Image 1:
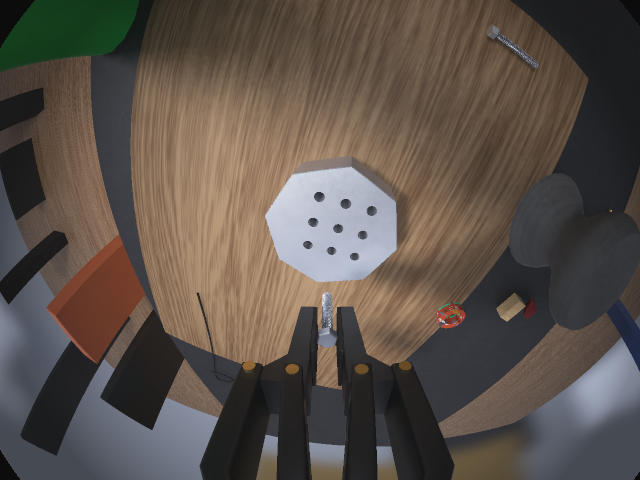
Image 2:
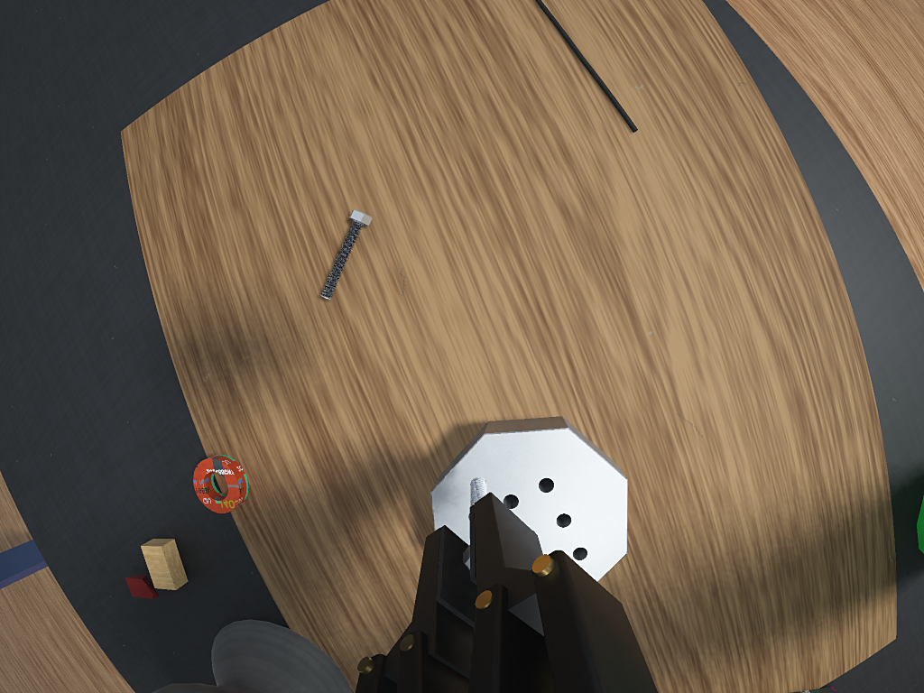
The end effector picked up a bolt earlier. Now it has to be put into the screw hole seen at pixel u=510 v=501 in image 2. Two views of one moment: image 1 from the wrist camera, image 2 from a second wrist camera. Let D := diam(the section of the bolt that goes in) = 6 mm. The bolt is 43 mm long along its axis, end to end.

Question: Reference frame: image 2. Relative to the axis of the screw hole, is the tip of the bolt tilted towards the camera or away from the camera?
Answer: towards
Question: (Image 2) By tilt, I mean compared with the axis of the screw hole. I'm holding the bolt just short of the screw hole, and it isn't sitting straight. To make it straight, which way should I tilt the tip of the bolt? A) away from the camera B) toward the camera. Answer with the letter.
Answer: A
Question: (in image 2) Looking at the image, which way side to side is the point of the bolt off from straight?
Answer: Left
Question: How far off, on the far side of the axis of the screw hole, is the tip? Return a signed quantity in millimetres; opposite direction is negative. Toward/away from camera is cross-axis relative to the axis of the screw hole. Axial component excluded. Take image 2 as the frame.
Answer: -13.2
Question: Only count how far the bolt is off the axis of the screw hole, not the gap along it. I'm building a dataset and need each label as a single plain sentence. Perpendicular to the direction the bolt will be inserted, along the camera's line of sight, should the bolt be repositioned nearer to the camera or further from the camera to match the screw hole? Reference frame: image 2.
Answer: It should be repositioned further from the camera.
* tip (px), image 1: [327, 296]
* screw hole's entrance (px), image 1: [331, 250]
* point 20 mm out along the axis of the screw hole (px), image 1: [328, 270]
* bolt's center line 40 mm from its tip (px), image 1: [327, 337]
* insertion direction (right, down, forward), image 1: [0.09, -0.56, 0.82]
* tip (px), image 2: [478, 483]
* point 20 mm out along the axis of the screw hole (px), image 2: [510, 519]
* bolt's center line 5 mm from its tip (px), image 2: [478, 491]
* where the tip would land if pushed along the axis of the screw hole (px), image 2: [482, 466]
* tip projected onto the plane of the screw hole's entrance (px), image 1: [330, 272]
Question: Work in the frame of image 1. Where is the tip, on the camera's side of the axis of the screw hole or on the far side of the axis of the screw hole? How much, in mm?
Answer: far side, 18.5 mm
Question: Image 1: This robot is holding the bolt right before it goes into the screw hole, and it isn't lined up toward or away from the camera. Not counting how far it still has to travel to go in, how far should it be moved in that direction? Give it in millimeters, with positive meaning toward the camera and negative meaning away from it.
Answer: +18.5 mm
